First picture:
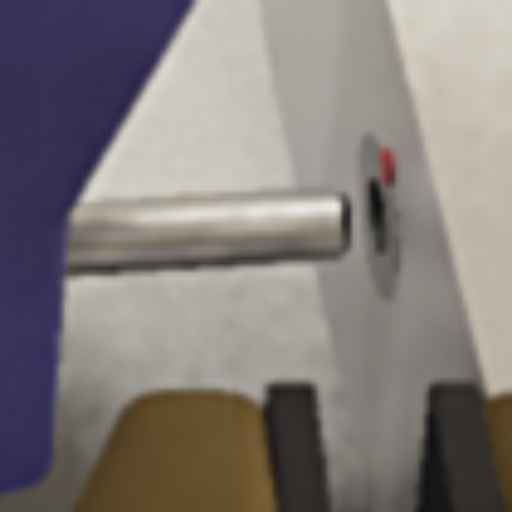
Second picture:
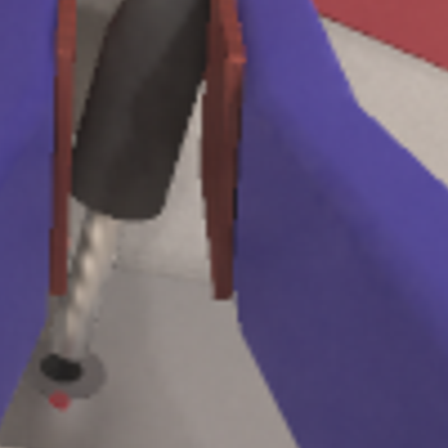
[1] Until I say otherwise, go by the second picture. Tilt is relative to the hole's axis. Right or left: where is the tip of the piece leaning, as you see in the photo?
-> left
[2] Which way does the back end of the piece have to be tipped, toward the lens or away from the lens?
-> Toward the lens
